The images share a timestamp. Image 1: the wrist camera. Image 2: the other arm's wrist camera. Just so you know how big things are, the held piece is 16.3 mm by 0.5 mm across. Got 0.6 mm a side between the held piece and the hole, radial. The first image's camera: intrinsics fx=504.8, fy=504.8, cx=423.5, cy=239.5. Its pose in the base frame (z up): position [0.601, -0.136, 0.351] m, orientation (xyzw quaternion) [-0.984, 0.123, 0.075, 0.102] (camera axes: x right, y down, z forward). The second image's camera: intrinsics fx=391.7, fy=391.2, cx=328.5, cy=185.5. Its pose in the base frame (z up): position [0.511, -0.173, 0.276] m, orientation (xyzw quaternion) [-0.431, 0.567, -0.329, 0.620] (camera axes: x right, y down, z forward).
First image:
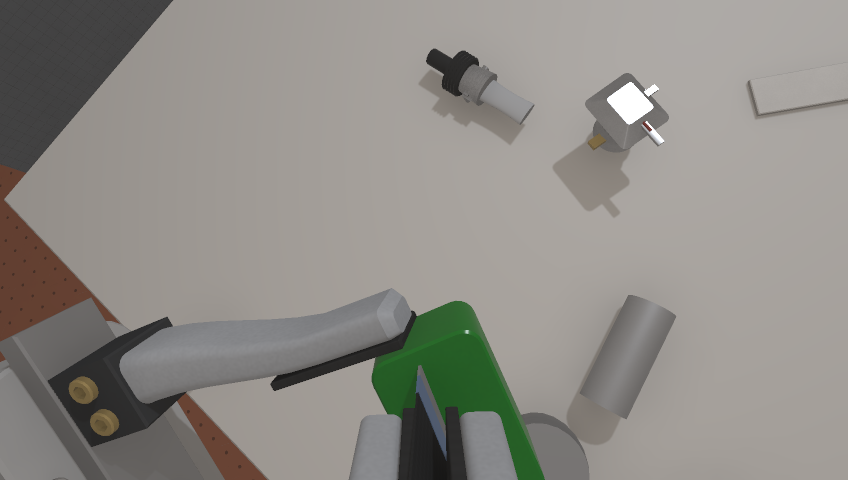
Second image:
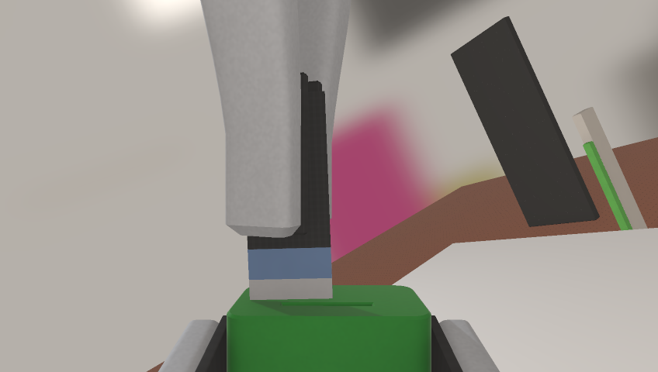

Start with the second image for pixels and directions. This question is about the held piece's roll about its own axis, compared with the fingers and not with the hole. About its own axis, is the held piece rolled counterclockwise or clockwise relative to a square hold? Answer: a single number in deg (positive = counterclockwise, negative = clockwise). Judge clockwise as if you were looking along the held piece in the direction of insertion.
+19.0
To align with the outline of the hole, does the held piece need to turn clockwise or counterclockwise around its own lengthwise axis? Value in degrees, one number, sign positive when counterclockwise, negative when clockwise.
+3.3
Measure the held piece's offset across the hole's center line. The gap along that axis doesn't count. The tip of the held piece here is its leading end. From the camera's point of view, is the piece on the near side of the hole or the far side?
The far side.
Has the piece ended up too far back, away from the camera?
Yes
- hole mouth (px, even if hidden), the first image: (442, 439)
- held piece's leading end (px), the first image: (435, 405)
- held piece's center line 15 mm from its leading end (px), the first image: (435, 455)
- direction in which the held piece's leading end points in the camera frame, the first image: [0.03, -0.18, 0.98]
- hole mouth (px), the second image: (327, 304)
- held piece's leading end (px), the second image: (291, 298)
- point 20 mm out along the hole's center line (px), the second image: (327, 199)
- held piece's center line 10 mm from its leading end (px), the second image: (289, 248)
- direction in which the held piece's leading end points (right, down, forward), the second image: [0.04, 1.00, 0.03]
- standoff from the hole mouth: 0 mm
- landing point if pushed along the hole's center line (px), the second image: (291, 301)
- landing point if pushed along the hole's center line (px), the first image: (435, 404)
